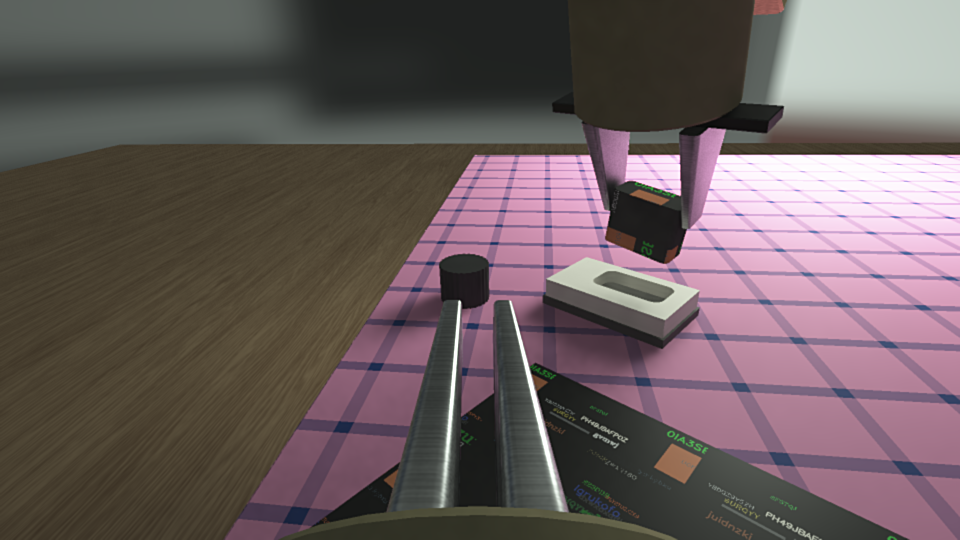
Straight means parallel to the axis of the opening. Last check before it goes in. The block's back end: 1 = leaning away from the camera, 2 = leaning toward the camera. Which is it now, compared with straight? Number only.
2
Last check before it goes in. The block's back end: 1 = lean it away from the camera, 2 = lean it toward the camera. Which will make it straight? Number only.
1
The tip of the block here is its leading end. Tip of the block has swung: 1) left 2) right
1
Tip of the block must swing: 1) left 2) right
2
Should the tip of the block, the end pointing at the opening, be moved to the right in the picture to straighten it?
Yes
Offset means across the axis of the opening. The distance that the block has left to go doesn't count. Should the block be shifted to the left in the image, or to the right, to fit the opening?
It should be shifted to the left.
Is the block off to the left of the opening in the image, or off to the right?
It's off to the right.
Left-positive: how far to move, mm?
2.3 mm
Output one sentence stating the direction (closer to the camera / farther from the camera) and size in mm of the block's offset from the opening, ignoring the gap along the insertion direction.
The block is 4.3 mm farther from the camera.
